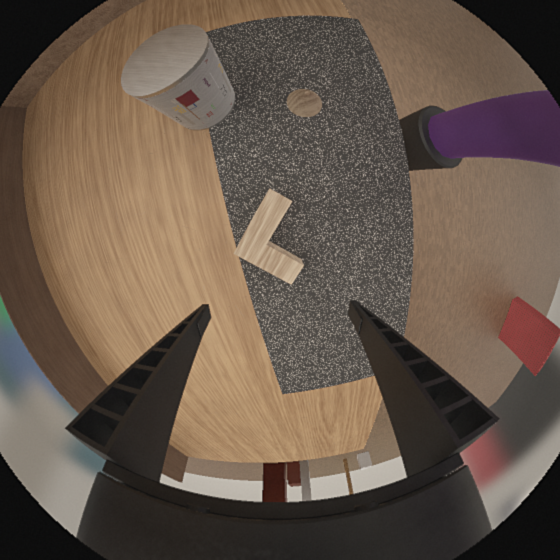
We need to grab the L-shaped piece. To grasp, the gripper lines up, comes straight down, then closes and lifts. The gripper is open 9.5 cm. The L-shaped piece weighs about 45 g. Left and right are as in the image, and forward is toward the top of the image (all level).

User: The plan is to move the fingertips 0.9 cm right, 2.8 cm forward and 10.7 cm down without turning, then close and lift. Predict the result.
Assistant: A finger hits the L-shaped piece on the way in.
